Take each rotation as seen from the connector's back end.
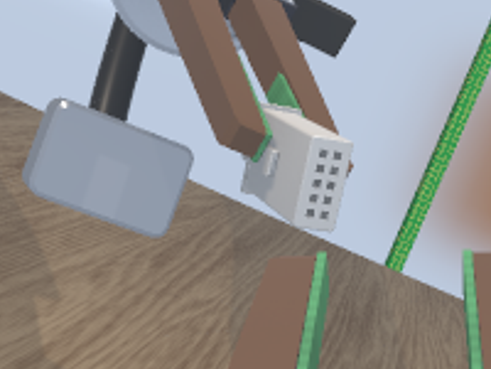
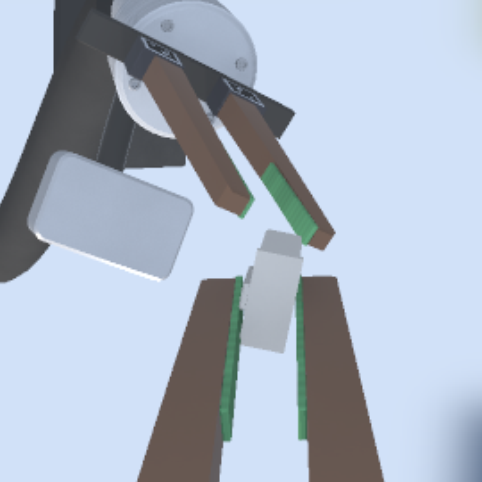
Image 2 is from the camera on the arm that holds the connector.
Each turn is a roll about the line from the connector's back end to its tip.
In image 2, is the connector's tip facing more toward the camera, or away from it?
Away

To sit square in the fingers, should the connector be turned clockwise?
No
